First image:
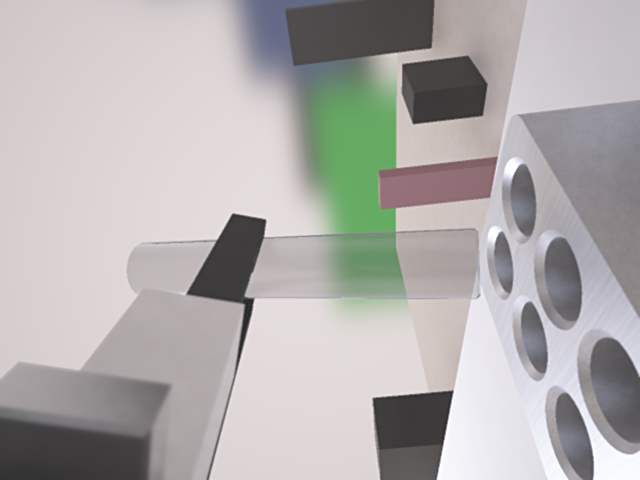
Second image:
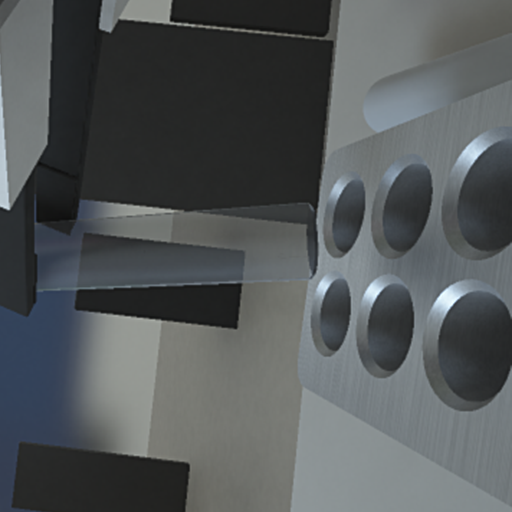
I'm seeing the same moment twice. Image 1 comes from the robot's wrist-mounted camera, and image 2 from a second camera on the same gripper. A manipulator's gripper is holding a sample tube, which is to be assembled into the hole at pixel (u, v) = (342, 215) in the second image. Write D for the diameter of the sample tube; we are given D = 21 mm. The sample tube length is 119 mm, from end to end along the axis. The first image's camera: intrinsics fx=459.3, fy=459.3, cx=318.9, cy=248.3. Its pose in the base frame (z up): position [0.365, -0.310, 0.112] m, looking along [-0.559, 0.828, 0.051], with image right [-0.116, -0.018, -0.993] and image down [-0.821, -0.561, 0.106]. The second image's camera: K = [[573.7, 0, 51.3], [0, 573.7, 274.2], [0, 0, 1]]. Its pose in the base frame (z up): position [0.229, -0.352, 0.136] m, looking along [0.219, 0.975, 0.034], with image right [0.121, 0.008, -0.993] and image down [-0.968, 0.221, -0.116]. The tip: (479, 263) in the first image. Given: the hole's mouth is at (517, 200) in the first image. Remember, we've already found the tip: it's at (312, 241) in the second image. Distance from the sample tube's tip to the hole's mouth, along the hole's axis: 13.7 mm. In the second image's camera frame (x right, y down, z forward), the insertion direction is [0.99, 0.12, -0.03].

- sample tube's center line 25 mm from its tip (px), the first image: (394, 265)
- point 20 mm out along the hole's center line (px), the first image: (449, 208)
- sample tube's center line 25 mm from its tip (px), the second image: (216, 246)
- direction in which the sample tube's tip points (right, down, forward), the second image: [0.96, -0.05, -0.28]
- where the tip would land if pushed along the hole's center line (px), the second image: (363, 246)
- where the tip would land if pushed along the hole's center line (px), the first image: (526, 258)
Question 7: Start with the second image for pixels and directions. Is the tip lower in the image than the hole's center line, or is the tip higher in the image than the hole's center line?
lower
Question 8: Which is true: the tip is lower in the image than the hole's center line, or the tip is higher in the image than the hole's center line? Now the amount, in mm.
8 mm lower
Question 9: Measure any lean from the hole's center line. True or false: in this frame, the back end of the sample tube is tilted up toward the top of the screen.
False
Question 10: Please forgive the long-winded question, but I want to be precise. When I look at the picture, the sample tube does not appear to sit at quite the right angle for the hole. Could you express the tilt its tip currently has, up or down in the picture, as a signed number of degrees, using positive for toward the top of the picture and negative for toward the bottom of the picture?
+11°
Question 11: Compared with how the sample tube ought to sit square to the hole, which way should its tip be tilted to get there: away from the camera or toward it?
Away from the camera
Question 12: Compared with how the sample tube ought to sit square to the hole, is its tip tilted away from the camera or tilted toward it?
Toward it
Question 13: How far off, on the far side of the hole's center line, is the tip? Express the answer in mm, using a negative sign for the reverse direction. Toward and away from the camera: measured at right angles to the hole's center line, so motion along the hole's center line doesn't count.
-15
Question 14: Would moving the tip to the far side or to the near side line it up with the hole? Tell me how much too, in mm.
15 mm to the far side
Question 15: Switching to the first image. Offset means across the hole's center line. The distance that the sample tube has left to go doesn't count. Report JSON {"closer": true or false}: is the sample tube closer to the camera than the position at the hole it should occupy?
{"closer": true}
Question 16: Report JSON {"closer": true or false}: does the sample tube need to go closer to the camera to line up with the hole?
{"closer": false}
